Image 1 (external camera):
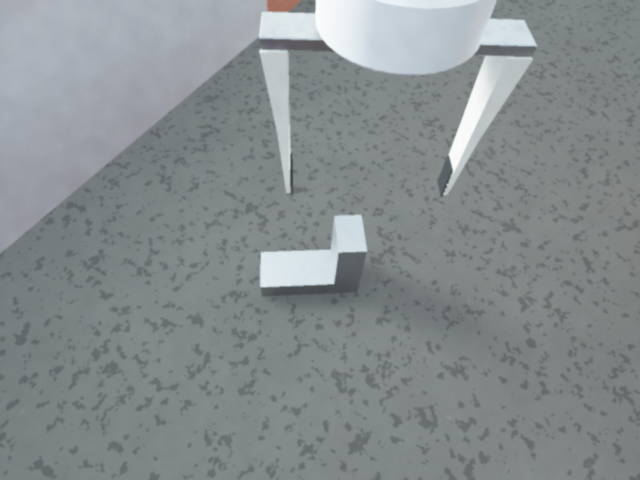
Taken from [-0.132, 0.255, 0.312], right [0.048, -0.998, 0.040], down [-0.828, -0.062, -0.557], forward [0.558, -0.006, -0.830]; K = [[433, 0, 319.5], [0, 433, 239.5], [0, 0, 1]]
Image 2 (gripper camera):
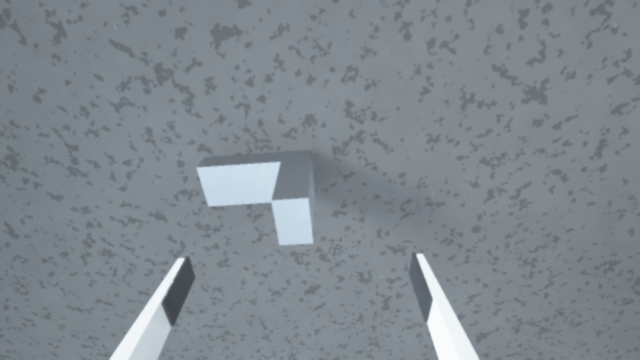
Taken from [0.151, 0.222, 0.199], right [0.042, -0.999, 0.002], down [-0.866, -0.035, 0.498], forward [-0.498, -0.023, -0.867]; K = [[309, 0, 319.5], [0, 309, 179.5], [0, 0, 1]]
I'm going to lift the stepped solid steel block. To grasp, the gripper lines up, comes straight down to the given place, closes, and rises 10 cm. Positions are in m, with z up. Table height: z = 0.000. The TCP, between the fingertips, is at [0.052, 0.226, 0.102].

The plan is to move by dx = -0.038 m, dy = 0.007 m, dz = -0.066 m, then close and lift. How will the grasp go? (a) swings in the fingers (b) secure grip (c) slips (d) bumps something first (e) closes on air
e

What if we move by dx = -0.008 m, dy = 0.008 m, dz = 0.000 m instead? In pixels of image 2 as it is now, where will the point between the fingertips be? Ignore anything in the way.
[282, 277]

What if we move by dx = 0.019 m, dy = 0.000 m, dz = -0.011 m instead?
[302, 213]

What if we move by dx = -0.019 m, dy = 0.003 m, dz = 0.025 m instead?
[289, 347]
